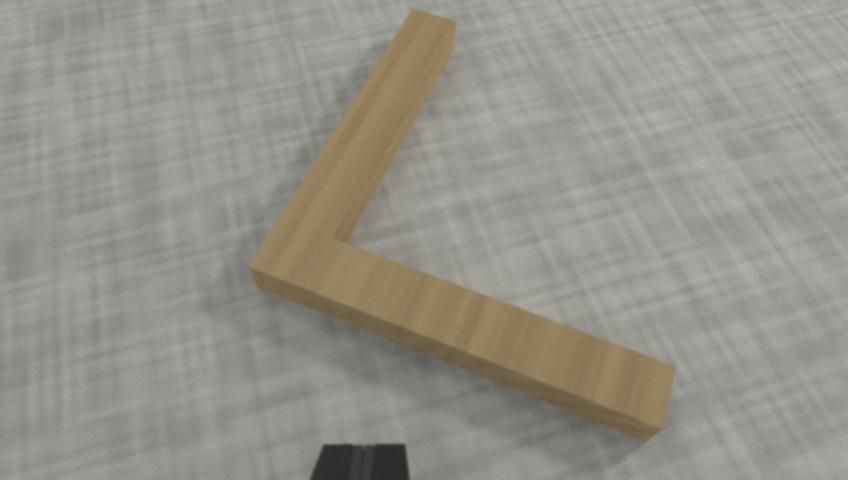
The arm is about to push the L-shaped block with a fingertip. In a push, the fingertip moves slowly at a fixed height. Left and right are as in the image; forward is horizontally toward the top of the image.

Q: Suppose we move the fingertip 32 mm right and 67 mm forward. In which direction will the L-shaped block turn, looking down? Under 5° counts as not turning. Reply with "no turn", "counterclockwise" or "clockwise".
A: counterclockwise
